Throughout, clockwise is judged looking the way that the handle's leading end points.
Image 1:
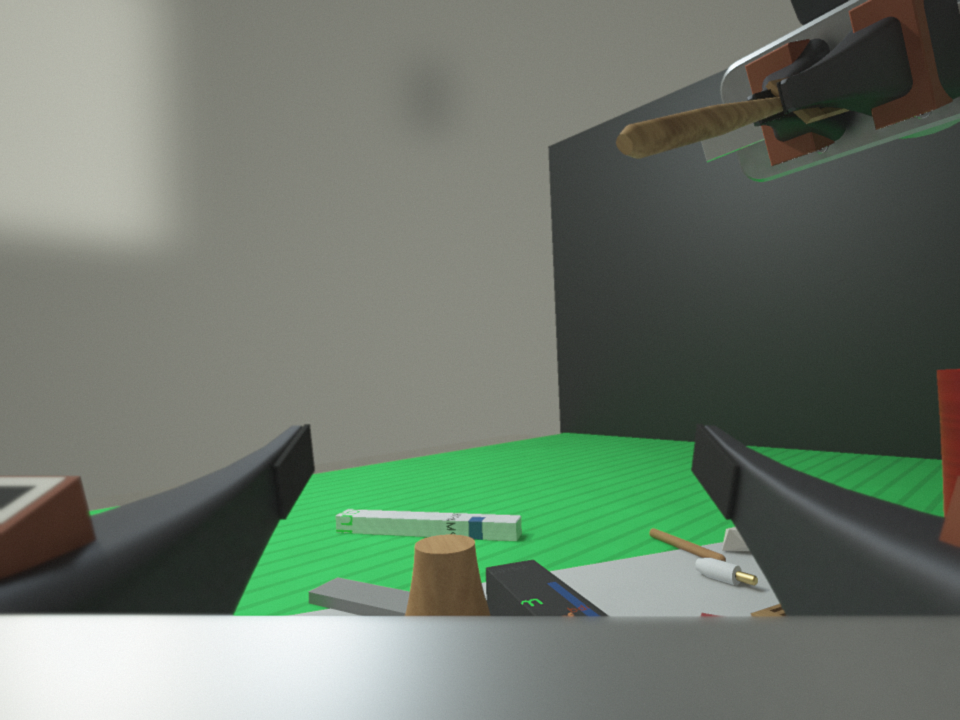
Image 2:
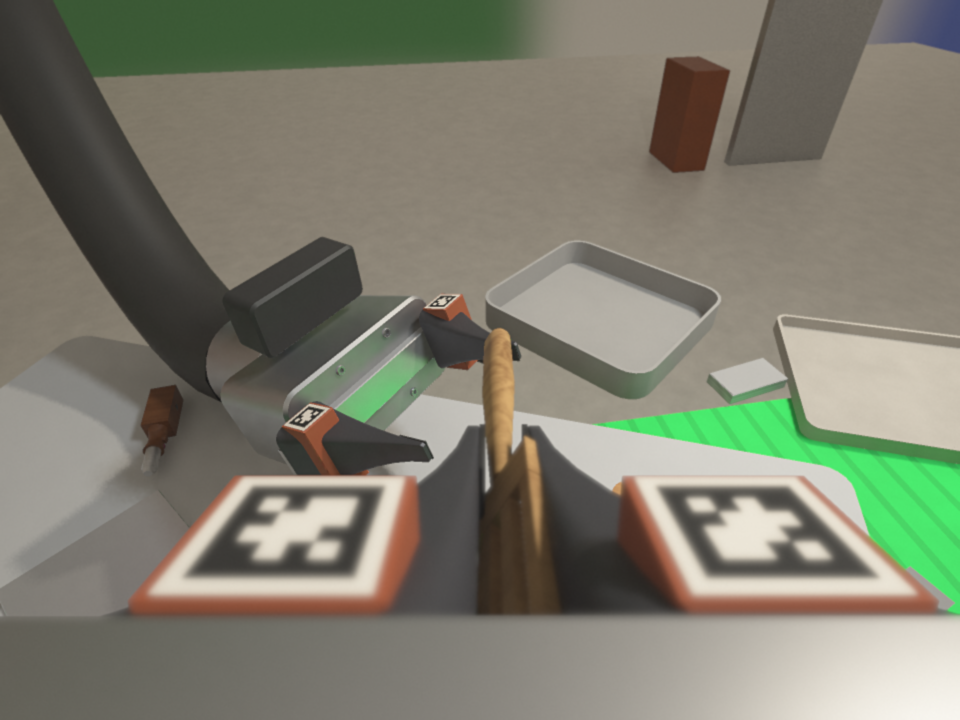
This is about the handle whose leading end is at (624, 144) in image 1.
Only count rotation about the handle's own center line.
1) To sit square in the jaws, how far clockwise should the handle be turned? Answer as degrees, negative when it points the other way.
-30

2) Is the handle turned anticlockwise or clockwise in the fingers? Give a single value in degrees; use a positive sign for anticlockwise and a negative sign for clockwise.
-30

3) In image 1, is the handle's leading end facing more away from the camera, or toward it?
Toward
